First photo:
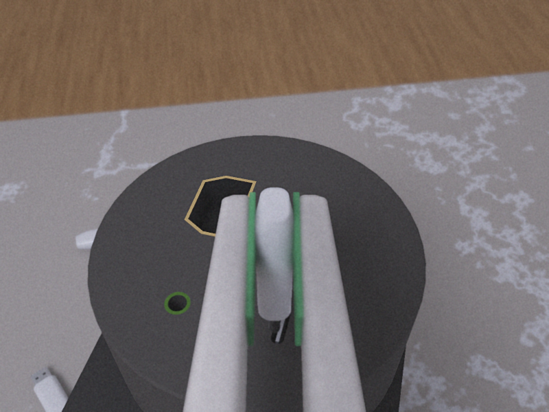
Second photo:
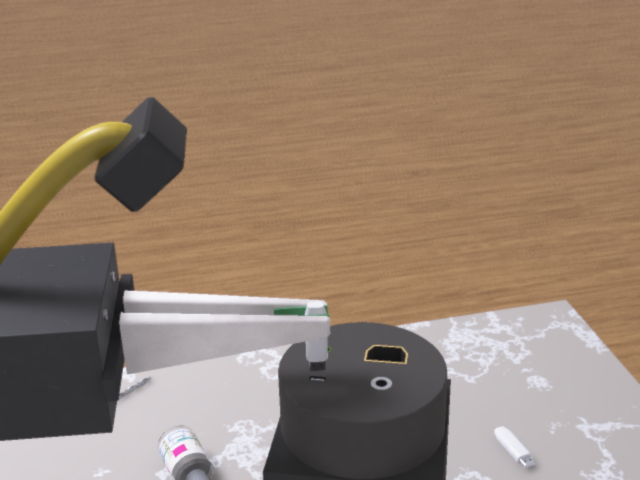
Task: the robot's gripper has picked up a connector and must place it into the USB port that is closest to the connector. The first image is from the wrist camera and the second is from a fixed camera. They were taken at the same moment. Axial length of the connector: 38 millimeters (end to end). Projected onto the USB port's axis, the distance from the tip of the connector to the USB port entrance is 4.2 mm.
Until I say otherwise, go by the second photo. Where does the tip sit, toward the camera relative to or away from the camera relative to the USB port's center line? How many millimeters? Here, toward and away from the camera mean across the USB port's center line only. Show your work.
The second photo: tip at x=317, y=369, USB port at x=317, y=378
The first photo: tip at x=274, y=316, USB port at x=280, y=326
Let g be the gap along the axis, d the offset away from the second photo's camera, and s the offset to the right in the second photo
s ≈ 0.1 mm
In the second photo it looks 4.2 mm out along the axis: 0.8 g + 0.6 d = 4.2
In the first photo it looks -1.4 mm across the axis (right is positive): -1.0 d + 0.05 s = -1.4
Solving: g = 4.2 mm, d = 1.4 mm
=> away, 1.4 mm
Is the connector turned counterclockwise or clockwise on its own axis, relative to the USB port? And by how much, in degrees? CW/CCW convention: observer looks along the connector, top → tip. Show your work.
Across its tip, its midline runs from x=309, y=370 to x=325, y=368
Matched to the USB port, that would run from x=309, y=368 to x=325, y=370
So it's rolled about 14° counterclockwise
=> counterclockwise, 14°
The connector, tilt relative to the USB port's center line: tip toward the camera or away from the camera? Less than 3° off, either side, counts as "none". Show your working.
If it were straight, the connector would be seen about 54° from end-on
It's seen about 54° from end-on
Its top leans 54 - 54 = 0°
=> none
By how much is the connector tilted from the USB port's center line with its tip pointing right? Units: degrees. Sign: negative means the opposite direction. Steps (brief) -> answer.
Tip at x=317, y=369
30 mm back along its center line: x=315, y=318
If it were straight, that would be at x=315, y=318
The difference has a component of 0.0 px right
At about 2.07 px/mm, that's 0.0 / 2.07 = 0.0 mm
Its top leans asin(0.0 / 30) = 0° that way
=> 0
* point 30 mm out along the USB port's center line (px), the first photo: x=281, y=248
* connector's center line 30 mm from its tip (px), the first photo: x=274, y=233
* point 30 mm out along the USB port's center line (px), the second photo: x=315, y=327
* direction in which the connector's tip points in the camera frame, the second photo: [0.02, 0.88, 0.48]
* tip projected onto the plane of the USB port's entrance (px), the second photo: x=317, y=376
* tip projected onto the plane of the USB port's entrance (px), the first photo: x=274, y=326
